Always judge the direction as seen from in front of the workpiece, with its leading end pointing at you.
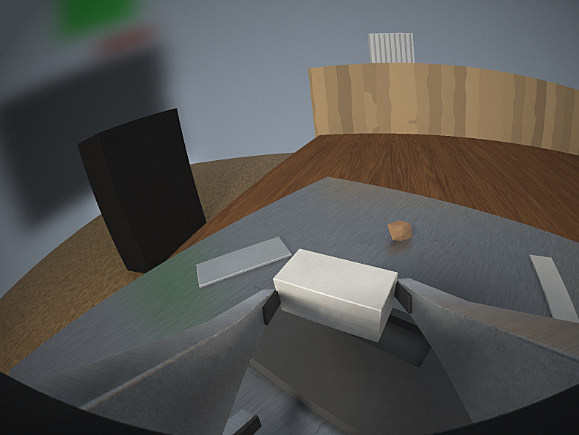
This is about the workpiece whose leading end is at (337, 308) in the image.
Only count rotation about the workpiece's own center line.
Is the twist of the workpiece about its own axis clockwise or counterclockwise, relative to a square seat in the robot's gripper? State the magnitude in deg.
28° counterclockwise
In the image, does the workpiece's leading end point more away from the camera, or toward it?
Away
